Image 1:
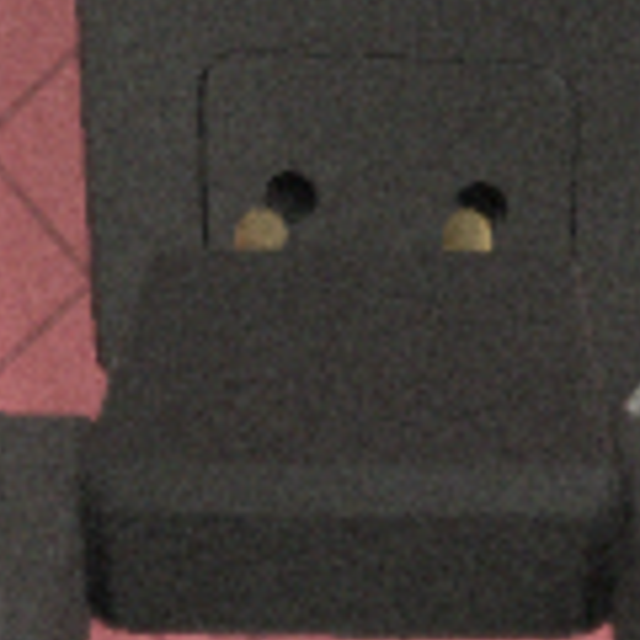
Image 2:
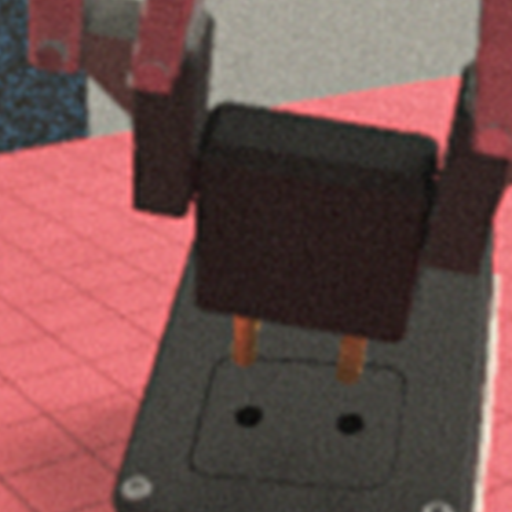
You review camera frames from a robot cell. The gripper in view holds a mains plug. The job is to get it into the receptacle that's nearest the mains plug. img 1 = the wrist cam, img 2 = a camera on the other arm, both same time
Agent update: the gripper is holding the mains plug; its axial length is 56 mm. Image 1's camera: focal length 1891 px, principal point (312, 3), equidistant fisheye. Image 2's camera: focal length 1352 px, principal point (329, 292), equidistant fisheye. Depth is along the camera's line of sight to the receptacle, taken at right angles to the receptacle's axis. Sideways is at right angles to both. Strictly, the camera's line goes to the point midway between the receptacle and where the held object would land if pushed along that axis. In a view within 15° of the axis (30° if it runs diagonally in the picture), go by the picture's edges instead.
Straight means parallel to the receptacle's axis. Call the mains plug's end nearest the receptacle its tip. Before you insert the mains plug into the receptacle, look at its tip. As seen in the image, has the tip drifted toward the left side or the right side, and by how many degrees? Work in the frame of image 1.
The left side, 9 degrees

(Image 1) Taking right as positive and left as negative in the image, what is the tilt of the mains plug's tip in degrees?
-9°

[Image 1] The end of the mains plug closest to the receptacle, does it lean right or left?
It leans left.

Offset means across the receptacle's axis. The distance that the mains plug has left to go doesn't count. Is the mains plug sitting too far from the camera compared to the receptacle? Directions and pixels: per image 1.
No
